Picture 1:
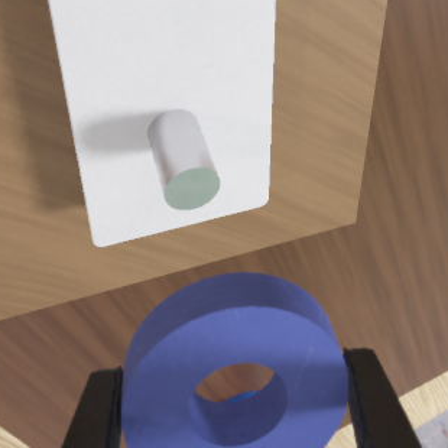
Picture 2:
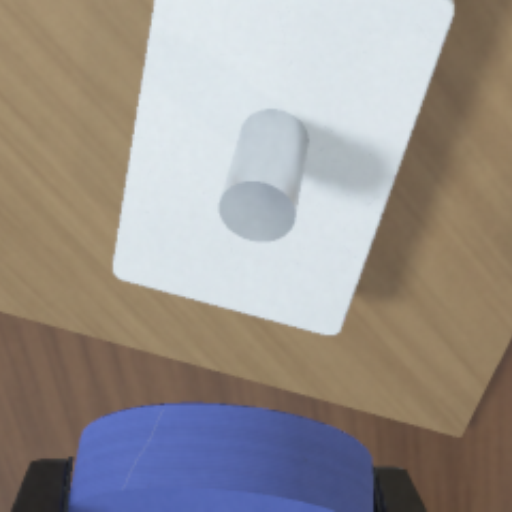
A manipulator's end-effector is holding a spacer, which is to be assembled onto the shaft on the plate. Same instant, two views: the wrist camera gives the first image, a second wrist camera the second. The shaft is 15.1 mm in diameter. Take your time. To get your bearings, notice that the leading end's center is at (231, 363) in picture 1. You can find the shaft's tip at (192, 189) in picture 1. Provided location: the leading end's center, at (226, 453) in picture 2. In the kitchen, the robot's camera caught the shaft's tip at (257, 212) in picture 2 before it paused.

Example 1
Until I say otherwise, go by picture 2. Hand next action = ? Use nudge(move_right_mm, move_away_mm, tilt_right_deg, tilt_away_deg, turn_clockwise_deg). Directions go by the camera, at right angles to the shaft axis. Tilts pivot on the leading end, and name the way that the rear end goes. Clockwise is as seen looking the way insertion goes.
nudge(-3.5, -2.1, -8, -18, 0)
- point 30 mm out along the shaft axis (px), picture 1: (224, 287)
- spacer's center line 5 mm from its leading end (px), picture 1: (235, 384)
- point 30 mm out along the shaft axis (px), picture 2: (227, 337)
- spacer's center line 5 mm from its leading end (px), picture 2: (222, 492)
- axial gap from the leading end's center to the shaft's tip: 48.0 mm
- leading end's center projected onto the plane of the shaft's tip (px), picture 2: (272, 224)
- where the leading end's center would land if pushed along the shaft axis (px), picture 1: (178, 187)
